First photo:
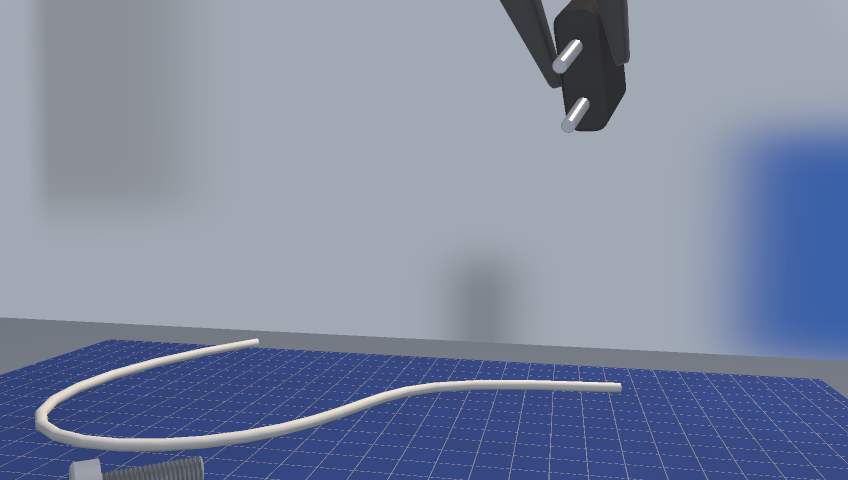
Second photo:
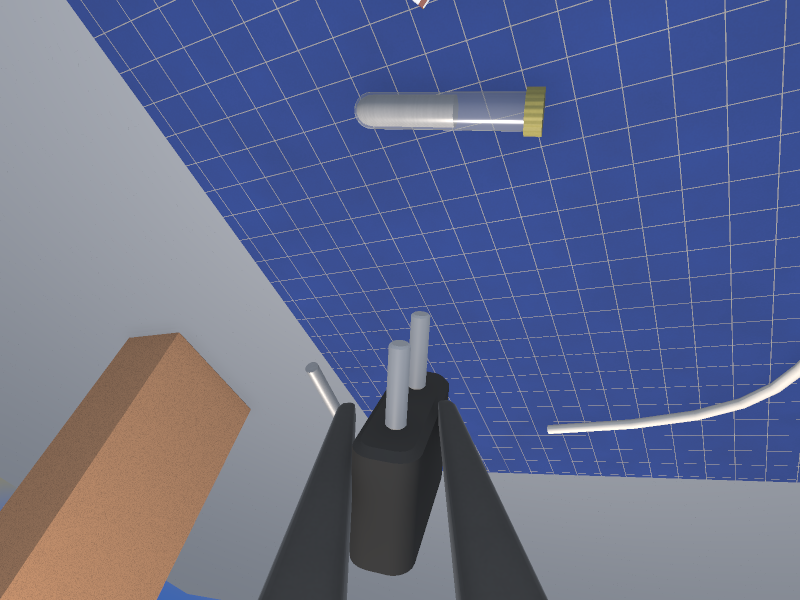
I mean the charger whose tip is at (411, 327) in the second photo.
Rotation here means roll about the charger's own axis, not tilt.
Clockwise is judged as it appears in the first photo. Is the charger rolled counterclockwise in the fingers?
No

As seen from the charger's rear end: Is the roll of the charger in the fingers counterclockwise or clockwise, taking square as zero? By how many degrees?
Counterclockwise, 15°

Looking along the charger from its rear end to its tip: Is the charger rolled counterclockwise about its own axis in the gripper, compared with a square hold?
Yes
